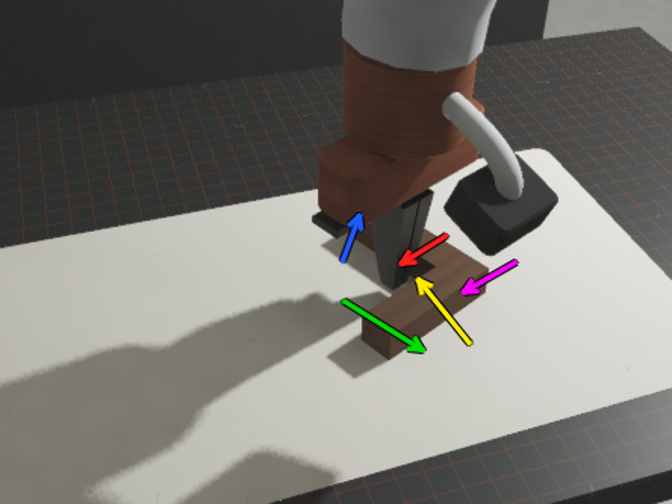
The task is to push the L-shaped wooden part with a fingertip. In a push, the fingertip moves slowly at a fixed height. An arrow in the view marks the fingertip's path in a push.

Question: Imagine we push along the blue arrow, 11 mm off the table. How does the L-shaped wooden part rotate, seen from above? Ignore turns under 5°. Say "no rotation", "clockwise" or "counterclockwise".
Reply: clockwise
